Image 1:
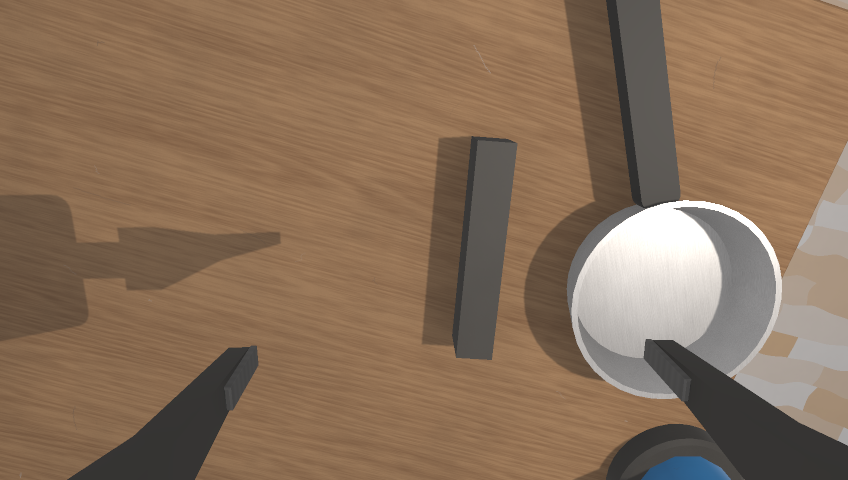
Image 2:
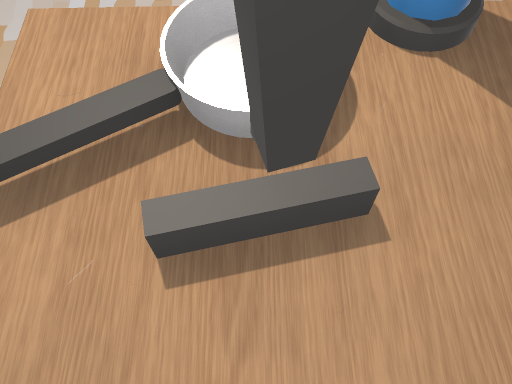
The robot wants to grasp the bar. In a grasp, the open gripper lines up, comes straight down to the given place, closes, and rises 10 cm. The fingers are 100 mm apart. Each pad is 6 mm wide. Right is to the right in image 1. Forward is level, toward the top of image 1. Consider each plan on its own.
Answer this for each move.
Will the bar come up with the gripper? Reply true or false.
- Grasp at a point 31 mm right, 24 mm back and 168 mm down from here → false
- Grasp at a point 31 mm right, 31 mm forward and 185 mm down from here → true
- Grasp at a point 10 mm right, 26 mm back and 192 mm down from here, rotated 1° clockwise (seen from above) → true
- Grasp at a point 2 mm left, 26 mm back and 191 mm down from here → true
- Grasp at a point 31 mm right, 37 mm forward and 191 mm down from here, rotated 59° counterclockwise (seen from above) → false
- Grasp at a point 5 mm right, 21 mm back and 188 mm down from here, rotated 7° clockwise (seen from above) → true
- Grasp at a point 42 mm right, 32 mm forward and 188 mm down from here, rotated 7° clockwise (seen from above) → true
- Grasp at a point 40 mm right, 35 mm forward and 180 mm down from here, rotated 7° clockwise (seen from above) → true
